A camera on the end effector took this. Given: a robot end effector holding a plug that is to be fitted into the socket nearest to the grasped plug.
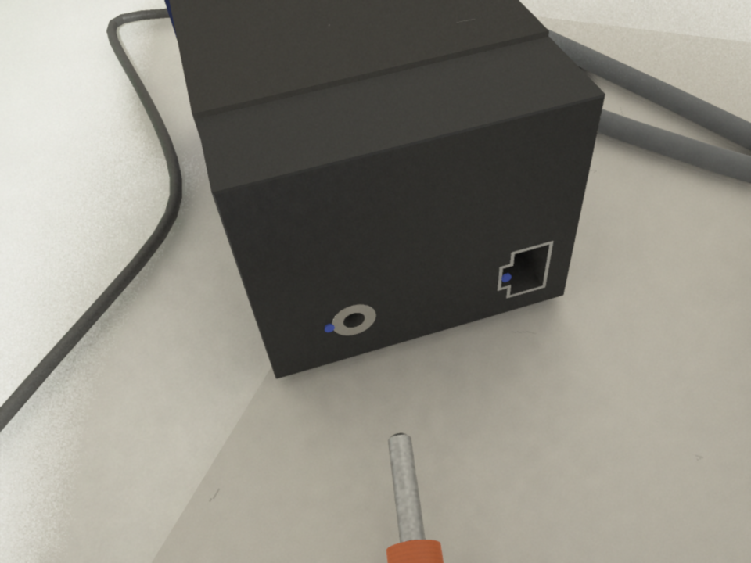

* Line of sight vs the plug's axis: 68 deg

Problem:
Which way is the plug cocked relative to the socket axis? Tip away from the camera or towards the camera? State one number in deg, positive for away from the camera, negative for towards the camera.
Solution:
-5
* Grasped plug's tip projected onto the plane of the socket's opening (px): (357, 321)
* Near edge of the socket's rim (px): (351, 313)

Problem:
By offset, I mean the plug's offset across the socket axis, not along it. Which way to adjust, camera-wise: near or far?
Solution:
Near.

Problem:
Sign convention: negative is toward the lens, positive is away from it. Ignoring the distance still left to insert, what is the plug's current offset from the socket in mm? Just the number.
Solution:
1
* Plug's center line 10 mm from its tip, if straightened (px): (418, 489)
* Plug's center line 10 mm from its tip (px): (406, 495)

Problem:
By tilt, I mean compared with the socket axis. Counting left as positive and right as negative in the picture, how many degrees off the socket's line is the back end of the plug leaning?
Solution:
12°

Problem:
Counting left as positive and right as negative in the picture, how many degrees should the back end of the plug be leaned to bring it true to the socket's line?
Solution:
-12°
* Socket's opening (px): (354, 320)
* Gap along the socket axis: 26 mm
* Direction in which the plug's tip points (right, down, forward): [-0.10, -0.81, 0.57]
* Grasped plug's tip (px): (399, 436)
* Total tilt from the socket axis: 13 deg
